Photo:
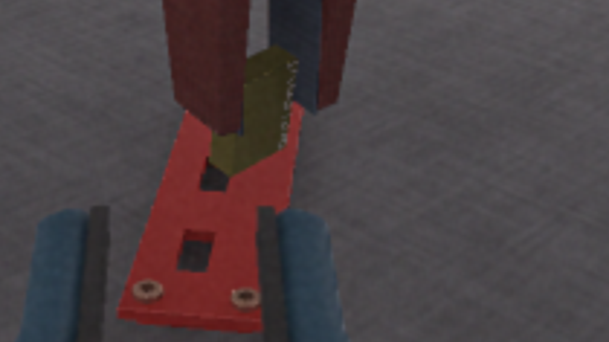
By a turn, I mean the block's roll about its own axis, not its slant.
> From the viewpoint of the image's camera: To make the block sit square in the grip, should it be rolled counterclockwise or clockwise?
Clockwise

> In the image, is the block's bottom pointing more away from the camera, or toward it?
Away

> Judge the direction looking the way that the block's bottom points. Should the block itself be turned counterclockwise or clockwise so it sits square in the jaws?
Clockwise

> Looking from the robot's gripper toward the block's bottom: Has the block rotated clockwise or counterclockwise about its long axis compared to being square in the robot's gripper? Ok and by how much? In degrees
13° counterclockwise

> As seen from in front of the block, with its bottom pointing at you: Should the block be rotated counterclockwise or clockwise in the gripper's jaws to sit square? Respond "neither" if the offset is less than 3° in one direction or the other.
Counterclockwise
